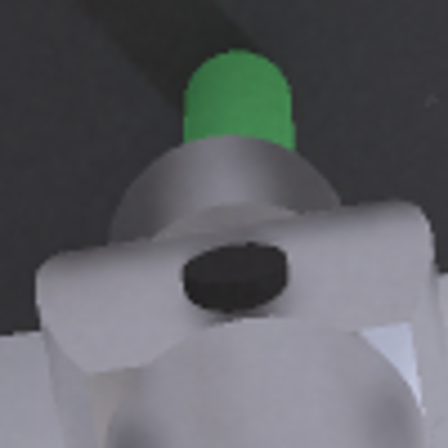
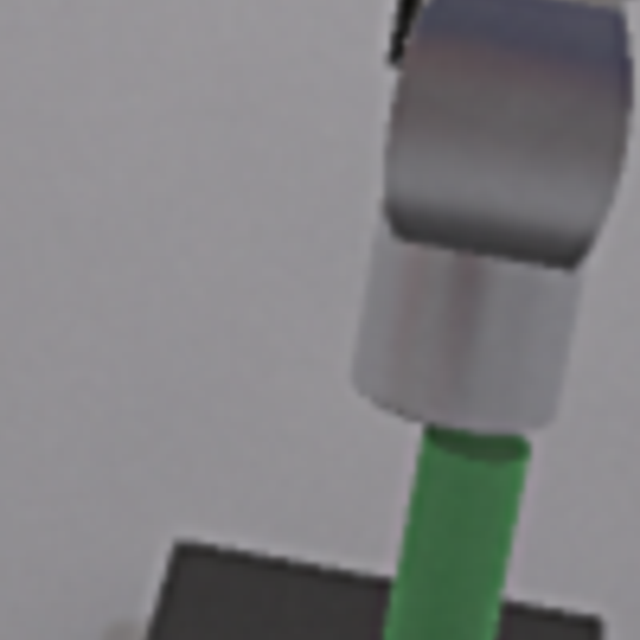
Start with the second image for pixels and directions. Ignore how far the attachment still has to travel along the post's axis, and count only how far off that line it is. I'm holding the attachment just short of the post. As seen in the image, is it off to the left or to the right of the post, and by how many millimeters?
To the left, 2.3 mm
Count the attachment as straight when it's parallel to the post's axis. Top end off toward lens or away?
away
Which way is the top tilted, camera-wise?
Away from the camera.
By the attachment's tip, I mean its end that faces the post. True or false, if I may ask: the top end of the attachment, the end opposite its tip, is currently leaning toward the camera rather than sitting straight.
False
